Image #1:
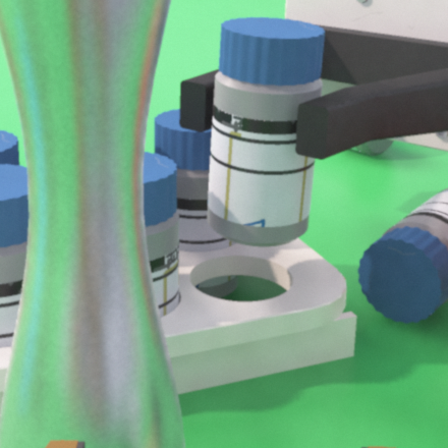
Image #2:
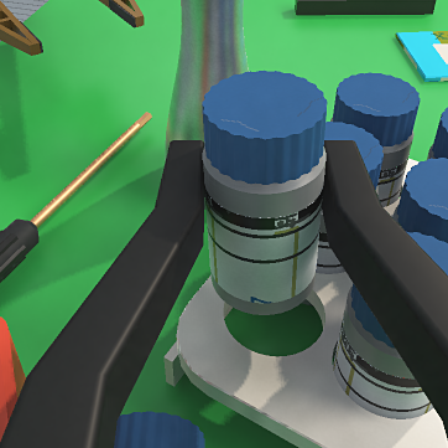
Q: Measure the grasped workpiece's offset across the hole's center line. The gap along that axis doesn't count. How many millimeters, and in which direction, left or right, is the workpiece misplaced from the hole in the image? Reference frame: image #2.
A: 4.0 mm, left
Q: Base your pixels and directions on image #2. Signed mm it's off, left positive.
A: 4.0 mm
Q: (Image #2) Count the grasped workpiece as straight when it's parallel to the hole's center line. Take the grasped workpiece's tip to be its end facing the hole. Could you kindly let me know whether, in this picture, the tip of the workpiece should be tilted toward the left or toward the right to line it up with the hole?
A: The tip should be tilted toward the left.
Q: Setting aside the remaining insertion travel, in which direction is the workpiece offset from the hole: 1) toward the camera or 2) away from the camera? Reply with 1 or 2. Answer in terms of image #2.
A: 1
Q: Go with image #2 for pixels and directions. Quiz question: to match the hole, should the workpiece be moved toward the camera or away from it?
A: Away from it
